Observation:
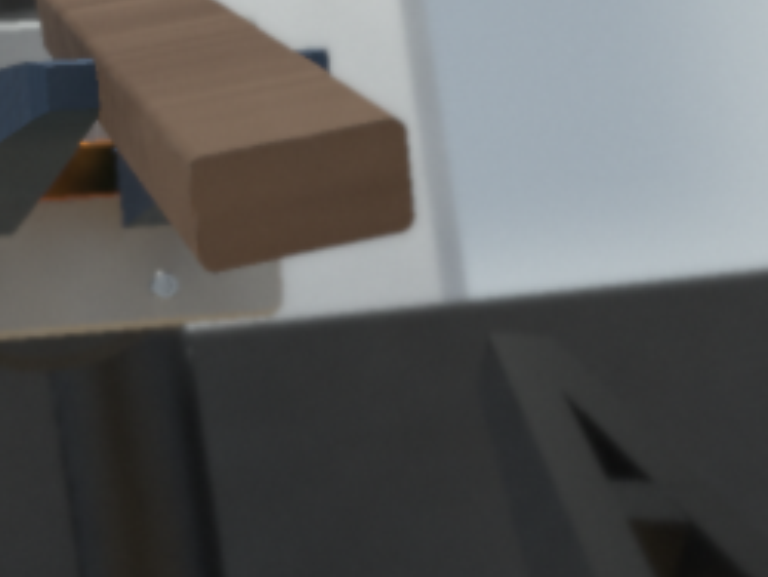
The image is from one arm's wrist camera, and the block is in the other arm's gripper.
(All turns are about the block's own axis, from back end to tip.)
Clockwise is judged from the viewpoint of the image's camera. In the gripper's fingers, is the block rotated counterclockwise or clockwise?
counterclockwise

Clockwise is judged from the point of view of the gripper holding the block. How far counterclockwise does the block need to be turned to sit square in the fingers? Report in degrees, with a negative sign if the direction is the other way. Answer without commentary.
8.0

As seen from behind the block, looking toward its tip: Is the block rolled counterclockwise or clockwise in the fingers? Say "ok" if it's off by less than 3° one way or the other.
clockwise
